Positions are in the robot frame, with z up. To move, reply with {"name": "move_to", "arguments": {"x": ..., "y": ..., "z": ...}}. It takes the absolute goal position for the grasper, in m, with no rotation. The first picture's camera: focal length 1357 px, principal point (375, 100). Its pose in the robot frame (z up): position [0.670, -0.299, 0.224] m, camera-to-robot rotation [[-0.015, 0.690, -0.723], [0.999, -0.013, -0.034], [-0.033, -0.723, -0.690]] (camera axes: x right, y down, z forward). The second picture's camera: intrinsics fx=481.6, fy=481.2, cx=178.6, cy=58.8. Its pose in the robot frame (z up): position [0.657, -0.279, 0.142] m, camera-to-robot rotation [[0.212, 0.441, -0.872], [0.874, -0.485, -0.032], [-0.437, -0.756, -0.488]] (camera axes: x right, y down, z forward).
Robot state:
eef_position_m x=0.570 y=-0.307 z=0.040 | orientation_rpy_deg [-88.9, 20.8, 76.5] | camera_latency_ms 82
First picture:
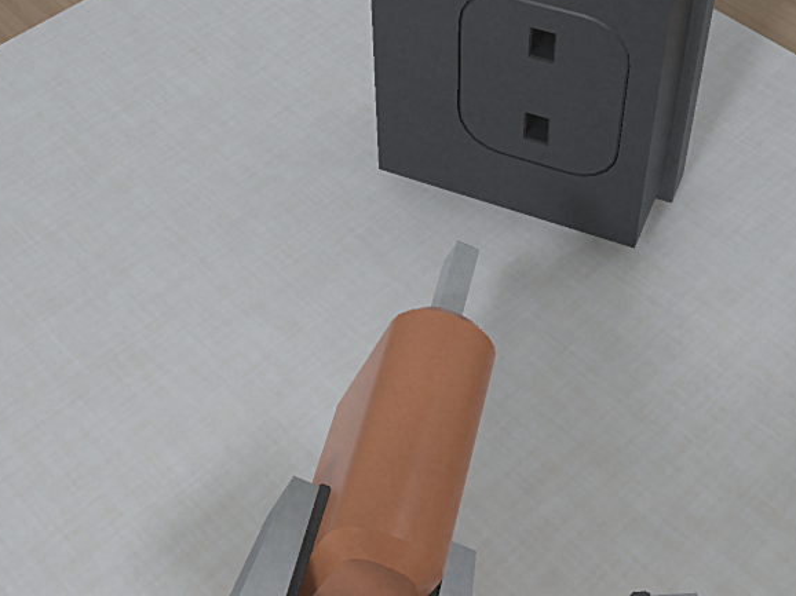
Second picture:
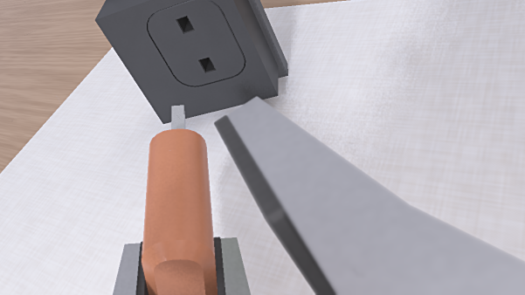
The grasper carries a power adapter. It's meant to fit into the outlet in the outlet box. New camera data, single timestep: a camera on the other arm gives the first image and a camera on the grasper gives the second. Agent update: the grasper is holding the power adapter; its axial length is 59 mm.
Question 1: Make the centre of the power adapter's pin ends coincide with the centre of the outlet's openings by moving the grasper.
{"name": "move_to", "arguments": {"x": 0.524, "y": -0.287, "z": 0.043}}
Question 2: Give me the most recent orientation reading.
[-88.9, 20.8, 76.5]
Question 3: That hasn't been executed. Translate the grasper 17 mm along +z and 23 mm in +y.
{"name": "move_to", "arguments": {"x": 0.570, "y": -0.284, "z": 0.057}}
